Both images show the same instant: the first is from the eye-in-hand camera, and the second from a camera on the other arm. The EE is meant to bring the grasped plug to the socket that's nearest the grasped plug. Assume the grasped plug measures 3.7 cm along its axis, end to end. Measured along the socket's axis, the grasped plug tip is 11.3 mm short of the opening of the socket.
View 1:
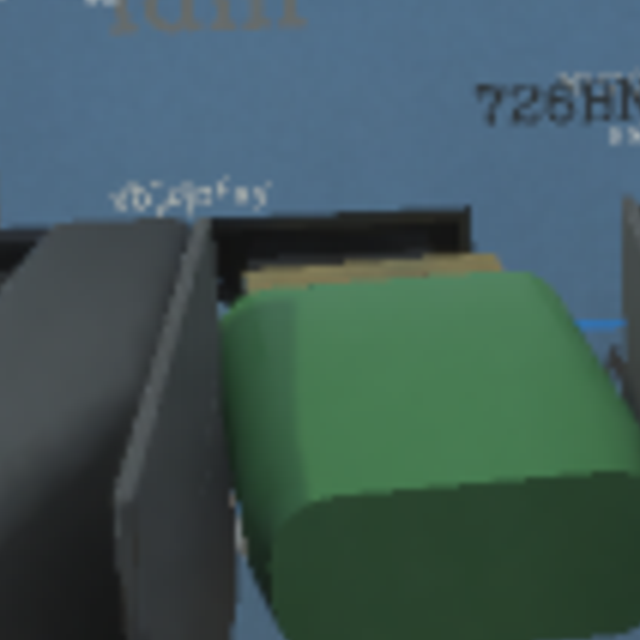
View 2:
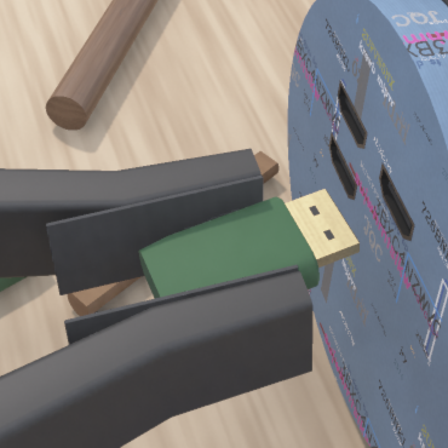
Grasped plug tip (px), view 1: [371, 299]
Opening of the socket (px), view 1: [339, 268]
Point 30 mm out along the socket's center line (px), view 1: [323, 365]
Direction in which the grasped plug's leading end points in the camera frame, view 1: [-0.18, -0.36, 0.92]
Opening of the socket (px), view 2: [395, 205]
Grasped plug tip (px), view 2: [342, 222]
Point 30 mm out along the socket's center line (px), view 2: [242, 229]
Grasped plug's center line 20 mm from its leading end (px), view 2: [243, 260]
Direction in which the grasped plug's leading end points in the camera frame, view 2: [0.93, -0.29, 0.23]
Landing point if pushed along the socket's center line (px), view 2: [399, 213]
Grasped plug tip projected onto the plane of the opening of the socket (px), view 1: [373, 267]
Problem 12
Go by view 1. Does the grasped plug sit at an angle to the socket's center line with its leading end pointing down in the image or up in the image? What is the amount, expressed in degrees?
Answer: 8.3 degrees up
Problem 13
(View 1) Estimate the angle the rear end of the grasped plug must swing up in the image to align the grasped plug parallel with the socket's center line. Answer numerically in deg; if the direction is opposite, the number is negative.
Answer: 8.3
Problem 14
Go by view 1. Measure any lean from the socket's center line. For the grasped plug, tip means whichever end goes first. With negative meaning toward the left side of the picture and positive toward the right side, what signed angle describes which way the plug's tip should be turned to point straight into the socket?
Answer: +7.4°
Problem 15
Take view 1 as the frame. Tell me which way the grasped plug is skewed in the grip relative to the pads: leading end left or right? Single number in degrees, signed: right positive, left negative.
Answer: -7.0
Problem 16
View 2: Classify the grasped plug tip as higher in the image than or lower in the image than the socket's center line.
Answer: Lower
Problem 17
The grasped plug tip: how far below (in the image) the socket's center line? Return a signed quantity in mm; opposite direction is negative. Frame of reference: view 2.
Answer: 1.6
